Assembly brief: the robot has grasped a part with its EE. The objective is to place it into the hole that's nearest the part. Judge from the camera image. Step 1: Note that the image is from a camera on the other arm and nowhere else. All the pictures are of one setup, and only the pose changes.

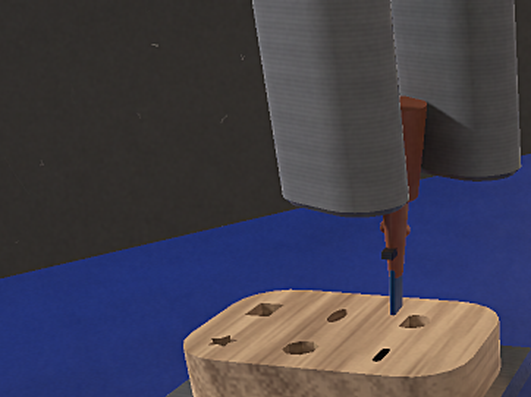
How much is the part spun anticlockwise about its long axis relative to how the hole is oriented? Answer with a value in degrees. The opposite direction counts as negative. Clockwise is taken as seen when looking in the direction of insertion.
5

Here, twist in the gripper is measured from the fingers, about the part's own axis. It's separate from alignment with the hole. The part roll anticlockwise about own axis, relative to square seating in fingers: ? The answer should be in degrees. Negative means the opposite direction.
31

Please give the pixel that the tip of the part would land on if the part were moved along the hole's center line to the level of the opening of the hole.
(401, 362)

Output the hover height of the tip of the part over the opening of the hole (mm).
10 mm

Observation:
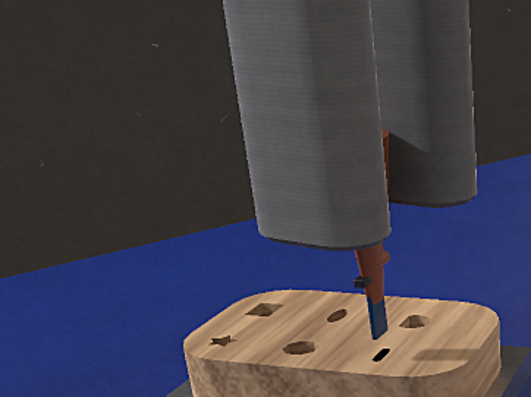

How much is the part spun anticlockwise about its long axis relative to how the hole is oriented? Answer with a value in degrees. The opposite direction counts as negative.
-4

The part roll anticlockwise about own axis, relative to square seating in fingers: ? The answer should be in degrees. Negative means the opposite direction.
9

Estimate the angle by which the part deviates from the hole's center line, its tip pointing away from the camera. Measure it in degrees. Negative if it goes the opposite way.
0

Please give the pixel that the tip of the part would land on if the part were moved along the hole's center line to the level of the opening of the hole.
(382, 355)

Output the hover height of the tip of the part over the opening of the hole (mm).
4 mm

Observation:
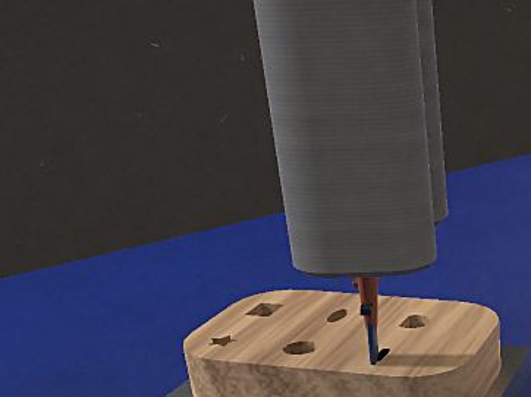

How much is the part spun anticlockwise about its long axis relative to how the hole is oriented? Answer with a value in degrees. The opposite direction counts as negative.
15

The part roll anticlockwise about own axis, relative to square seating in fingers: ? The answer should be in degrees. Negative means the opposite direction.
0

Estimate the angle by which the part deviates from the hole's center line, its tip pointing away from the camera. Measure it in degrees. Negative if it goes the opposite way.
3

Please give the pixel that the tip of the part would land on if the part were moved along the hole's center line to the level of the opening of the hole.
(374, 360)

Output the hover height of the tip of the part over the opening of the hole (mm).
0 mm

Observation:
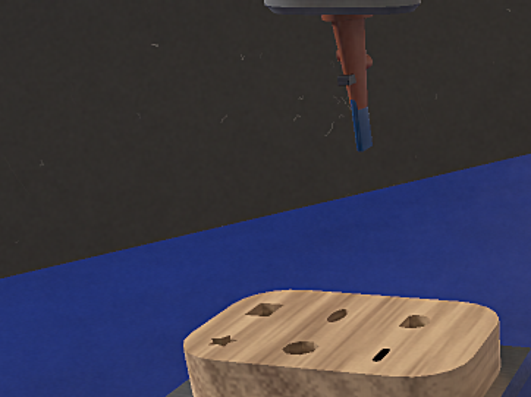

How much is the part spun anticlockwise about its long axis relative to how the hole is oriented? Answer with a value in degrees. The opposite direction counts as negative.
2

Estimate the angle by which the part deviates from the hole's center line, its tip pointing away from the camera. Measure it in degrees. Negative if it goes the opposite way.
0

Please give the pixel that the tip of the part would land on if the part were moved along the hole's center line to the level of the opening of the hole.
(385, 351)

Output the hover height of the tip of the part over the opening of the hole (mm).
37 mm

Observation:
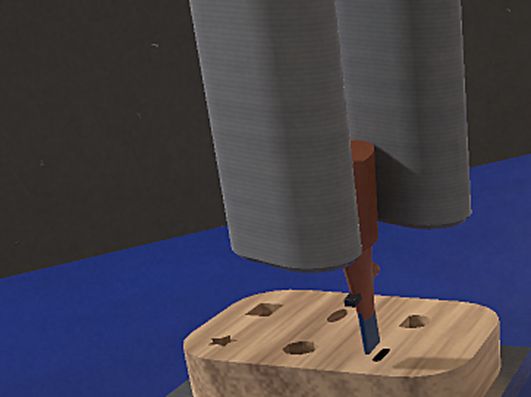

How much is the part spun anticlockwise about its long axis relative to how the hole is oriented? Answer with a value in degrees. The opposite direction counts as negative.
-3

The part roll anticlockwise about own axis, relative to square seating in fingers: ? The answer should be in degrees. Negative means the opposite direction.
18

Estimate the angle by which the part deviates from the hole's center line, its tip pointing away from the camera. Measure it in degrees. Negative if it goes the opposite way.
6

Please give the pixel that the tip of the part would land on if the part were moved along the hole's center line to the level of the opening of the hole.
(374, 362)

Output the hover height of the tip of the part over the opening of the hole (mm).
3 mm
